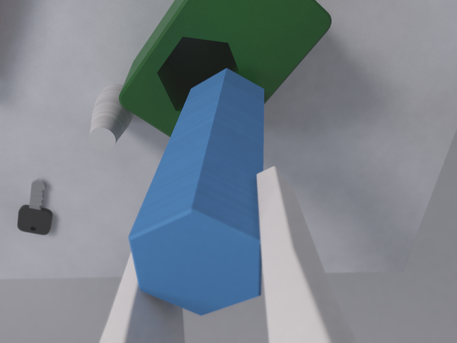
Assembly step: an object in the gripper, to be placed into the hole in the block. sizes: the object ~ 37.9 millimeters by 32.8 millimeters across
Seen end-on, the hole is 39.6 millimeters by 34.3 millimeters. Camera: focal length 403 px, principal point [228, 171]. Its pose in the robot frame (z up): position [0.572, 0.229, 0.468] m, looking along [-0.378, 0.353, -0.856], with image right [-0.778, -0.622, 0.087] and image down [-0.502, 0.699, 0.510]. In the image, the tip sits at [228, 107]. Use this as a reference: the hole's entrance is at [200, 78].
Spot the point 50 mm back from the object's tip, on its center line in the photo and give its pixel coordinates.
[216, 165]

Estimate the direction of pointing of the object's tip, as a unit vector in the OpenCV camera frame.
[0.08, -0.54, 0.84]

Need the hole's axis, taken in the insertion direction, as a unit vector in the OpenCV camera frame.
[-0.09, -0.51, 0.86]

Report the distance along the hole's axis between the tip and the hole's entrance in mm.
5.6 mm

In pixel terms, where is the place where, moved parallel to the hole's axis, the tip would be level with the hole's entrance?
[227, 103]

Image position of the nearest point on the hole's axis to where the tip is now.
[201, 82]

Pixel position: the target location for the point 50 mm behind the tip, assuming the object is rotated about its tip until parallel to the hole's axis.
[240, 160]

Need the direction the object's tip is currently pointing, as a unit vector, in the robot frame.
[-0.11, -0.13, -0.99]

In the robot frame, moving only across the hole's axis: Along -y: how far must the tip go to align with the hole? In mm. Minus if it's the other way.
2.3

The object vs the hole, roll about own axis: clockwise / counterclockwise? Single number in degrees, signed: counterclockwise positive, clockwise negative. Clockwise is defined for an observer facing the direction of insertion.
-20

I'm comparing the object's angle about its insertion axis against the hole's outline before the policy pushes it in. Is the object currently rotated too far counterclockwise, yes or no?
No.

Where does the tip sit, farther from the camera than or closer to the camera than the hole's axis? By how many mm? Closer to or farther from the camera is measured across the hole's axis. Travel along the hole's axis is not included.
Farther, 14.0 mm

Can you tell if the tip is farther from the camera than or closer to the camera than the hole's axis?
Farther

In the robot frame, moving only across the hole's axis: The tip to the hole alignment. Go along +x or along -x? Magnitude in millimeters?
+x, 17.1 mm

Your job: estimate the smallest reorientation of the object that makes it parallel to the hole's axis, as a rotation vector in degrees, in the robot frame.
[8, -6, 0]

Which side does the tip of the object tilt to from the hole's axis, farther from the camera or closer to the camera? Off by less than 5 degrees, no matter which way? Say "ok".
ok

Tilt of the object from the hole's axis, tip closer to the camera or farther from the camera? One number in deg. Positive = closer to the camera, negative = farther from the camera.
1

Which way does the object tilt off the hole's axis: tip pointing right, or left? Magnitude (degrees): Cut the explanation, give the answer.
Right, 10 degrees

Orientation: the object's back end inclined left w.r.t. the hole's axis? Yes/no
Yes

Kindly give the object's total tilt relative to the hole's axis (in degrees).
10 degrees
